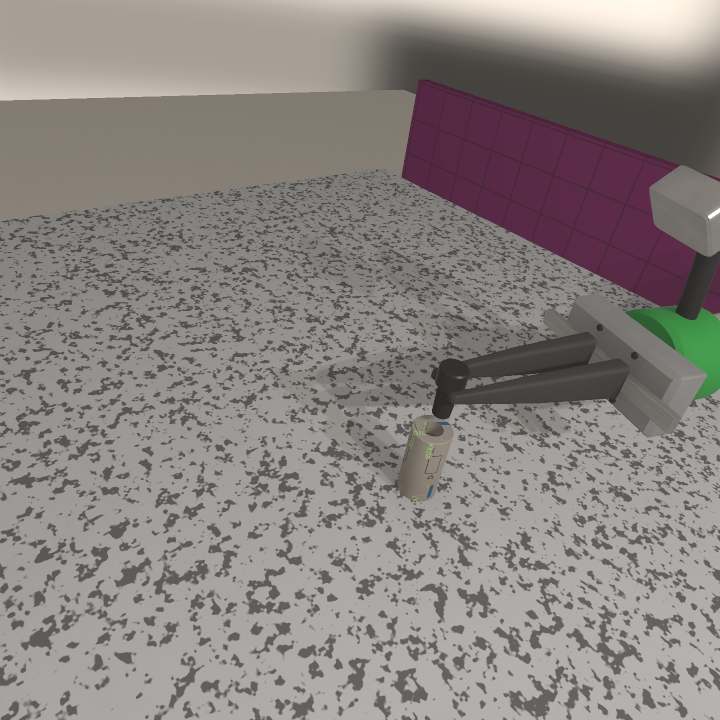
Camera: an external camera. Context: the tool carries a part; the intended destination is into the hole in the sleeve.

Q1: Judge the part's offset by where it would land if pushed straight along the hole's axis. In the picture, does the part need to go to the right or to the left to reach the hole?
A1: It needs to go to the left.
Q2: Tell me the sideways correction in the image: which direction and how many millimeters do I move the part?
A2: Left, 2.1 mm
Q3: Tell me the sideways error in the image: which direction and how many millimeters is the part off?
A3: Right, 2.1 mm
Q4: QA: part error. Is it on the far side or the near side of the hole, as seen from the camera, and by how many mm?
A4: Far side, 6.6 mm
